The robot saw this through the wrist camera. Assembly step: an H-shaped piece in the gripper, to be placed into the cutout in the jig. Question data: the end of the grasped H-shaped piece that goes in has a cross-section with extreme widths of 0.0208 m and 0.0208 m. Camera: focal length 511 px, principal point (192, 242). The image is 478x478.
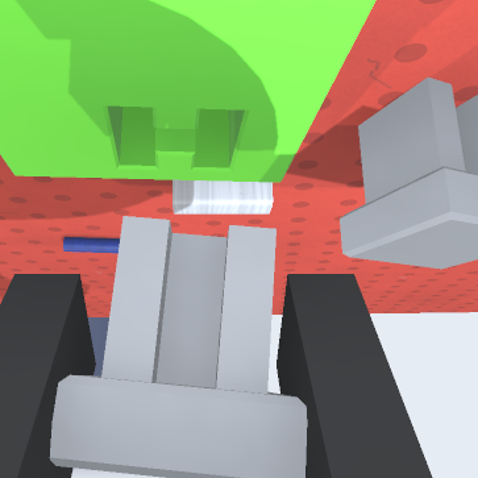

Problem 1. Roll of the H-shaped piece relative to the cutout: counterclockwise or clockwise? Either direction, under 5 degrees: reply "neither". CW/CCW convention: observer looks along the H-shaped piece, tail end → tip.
neither

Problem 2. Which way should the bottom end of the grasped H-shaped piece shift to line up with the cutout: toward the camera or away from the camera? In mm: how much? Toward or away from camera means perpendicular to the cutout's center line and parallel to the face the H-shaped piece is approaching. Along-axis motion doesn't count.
Away, 5 mm

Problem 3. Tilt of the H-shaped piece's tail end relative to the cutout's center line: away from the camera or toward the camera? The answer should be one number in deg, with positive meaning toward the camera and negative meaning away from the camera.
-2

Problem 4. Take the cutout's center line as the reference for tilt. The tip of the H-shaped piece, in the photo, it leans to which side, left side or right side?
right

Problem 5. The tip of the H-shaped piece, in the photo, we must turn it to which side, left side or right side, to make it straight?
left

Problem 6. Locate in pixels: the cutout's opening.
(175, 143)

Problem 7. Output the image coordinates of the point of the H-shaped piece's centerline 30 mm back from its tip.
(180, 448)

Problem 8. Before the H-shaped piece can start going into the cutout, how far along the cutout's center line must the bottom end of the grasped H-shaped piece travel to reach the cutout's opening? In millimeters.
20 mm

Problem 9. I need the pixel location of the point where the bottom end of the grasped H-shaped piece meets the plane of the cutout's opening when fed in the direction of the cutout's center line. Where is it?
(200, 129)

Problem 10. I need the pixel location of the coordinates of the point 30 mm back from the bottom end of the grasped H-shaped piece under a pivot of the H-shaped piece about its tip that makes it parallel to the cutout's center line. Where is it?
(198, 450)

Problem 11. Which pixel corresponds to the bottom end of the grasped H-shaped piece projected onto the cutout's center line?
(173, 250)
